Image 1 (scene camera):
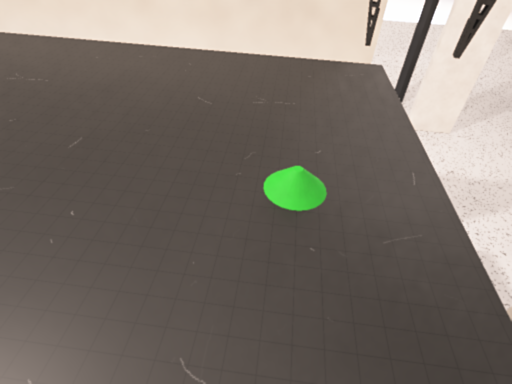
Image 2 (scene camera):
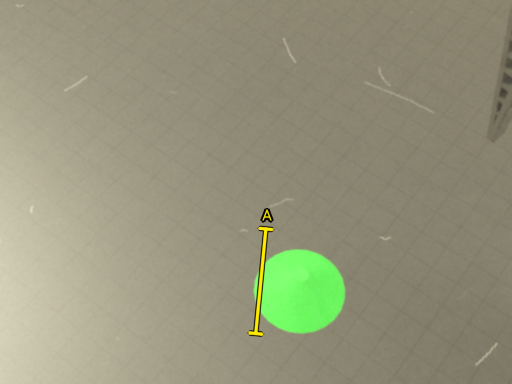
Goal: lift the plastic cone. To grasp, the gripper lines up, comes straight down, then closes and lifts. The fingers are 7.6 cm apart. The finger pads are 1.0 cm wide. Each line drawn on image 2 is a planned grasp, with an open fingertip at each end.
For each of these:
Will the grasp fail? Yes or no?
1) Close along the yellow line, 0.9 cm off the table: Yes
